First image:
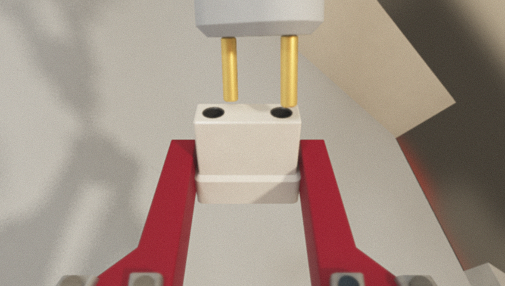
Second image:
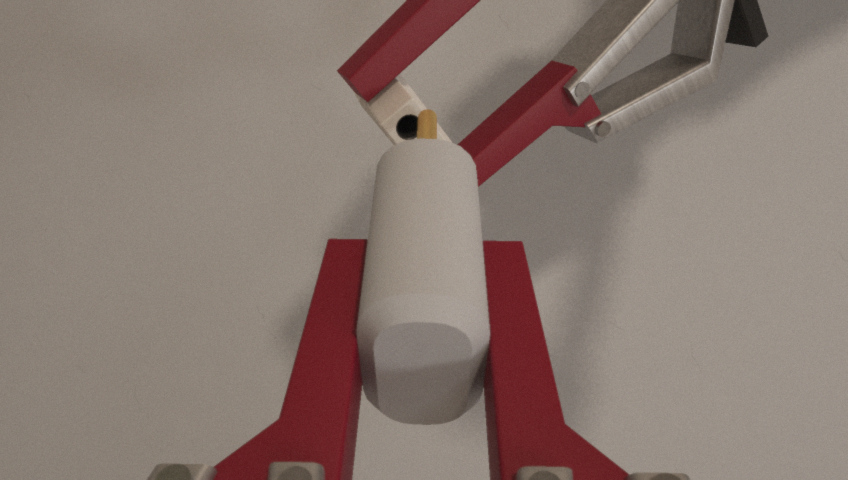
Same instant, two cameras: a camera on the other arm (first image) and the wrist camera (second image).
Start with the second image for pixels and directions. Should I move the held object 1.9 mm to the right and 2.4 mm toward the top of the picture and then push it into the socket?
Not yet. That move goes the wrong way. Tilt the held object's back end 16 deg to the right and 13 deg toward the top of the picture, pivoting on its tip. Twist it 34 deg anticlockwise, as seen from its back end. Move the held object 1.9 mm to the right and 2.4 mm toward the bottom of the picture. Then slide it straight in.
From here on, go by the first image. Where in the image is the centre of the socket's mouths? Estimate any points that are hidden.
(247, 112)
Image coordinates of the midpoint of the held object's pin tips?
(258, 103)
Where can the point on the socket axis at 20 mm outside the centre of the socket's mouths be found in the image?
(247, 42)
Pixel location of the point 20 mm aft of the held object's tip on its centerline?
(257, 27)
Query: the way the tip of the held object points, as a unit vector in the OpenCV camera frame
[0.02, 0.96, 0.27]
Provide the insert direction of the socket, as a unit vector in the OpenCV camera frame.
[0.00, 0.80, 0.59]
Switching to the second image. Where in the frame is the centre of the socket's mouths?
(431, 155)
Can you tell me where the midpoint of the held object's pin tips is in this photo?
(427, 151)
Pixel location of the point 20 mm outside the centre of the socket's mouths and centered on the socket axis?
(456, 188)
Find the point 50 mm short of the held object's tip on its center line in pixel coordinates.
(424, 311)
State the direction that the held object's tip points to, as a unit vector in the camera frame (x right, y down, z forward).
[0.02, -0.68, 0.73]
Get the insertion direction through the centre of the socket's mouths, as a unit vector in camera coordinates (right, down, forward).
[-0.26, -0.48, 0.84]
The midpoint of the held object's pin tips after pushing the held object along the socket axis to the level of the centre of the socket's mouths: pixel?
(424, 147)
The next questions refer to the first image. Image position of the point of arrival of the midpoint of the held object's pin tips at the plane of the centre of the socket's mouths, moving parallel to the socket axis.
(258, 112)
